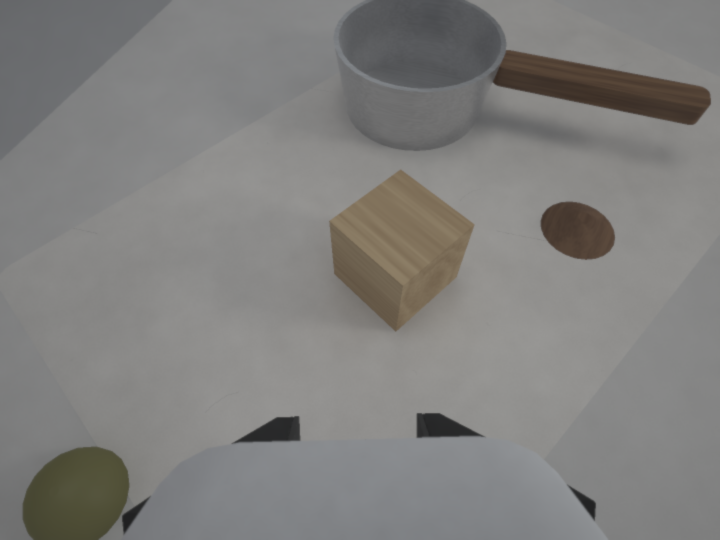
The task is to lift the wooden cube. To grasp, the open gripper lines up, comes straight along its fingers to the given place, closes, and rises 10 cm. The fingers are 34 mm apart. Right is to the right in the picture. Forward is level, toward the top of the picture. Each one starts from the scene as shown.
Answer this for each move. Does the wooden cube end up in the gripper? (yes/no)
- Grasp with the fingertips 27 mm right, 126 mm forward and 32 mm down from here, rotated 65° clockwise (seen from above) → no
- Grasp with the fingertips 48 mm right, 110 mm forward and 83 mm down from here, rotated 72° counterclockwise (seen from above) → no
